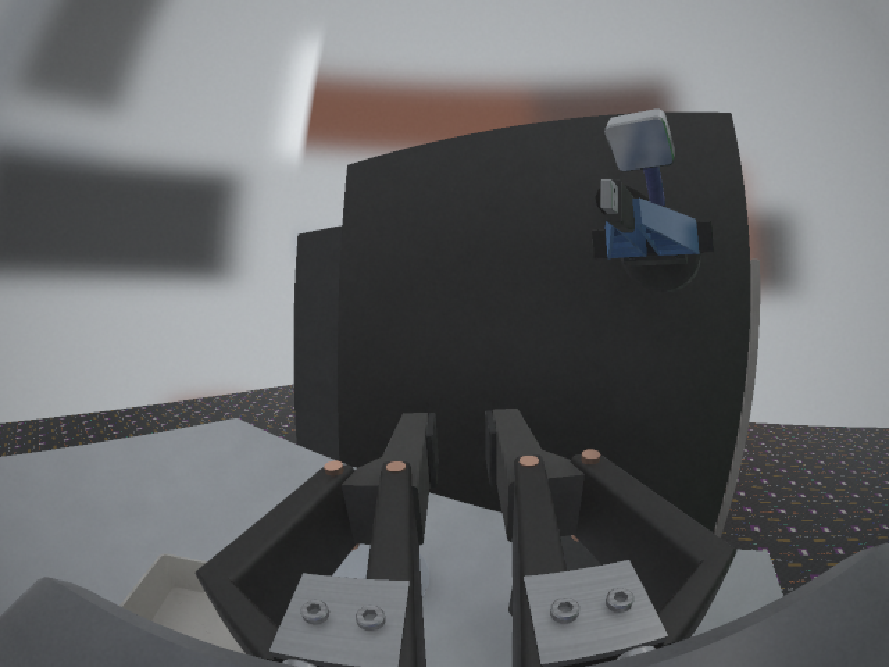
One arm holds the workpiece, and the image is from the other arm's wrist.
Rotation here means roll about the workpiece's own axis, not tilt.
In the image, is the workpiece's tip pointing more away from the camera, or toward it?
Toward
